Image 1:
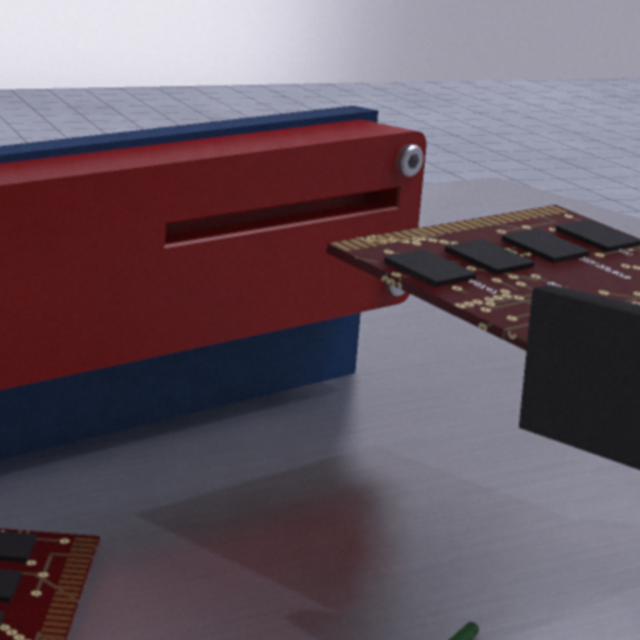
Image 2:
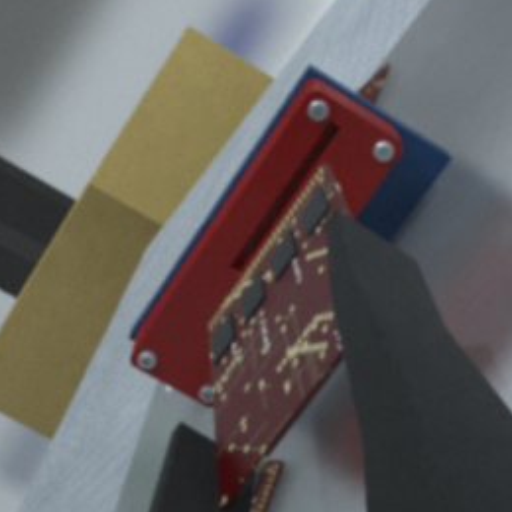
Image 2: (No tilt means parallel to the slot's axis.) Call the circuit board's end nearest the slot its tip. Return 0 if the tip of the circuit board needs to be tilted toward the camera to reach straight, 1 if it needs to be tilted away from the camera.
1

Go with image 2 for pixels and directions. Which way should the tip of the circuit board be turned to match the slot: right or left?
Right

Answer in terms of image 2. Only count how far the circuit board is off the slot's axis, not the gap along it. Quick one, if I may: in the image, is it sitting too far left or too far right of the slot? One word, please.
left

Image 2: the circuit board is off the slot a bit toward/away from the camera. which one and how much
toward, 2.7 mm

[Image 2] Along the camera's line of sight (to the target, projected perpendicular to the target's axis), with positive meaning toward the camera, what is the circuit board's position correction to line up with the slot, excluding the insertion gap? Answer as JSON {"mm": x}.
{"mm": -2.7}

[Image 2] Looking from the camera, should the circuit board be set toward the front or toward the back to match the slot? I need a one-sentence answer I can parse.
It should be set toward the back.
